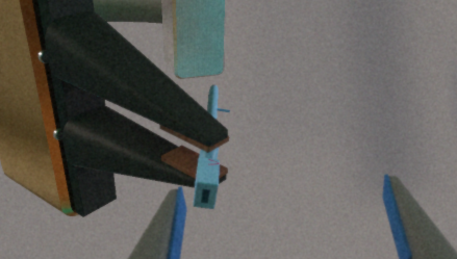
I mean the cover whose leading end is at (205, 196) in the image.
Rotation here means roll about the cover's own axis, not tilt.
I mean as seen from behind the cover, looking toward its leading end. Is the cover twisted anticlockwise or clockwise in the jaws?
Anticlockwise

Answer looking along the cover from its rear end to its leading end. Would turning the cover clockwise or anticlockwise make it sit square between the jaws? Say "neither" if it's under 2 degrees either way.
Clockwise

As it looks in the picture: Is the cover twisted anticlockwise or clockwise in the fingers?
Clockwise

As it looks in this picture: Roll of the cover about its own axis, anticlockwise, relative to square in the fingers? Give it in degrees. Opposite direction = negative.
-7
